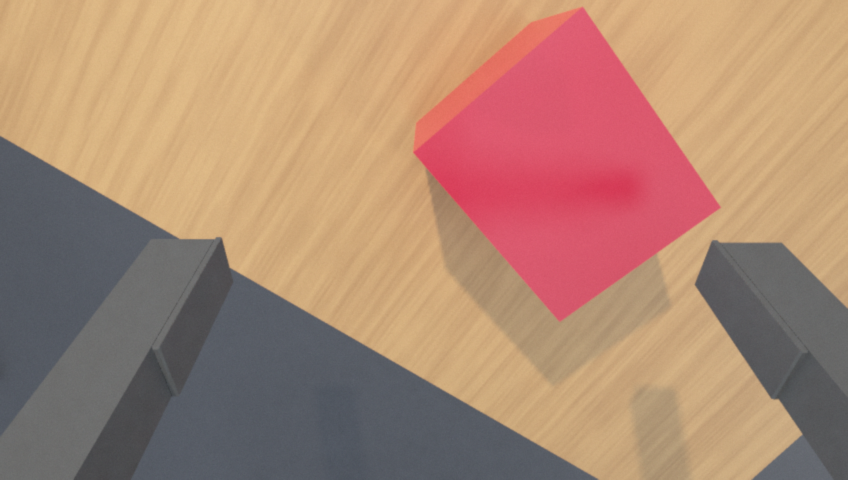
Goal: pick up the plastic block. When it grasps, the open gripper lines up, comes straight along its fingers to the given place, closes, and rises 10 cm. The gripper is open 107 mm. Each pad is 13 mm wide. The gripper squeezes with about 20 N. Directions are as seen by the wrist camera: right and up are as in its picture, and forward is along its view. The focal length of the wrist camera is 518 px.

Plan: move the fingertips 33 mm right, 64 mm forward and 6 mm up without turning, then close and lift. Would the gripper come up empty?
Yes

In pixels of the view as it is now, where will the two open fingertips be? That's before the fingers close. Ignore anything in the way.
(392, 234) and (698, 236)

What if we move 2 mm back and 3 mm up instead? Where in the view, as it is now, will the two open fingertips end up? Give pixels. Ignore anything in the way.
(225, 245) and (706, 248)

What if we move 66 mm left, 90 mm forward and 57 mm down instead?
(147, 394) and (415, 396)

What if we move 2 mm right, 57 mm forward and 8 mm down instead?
(297, 277) and (616, 279)
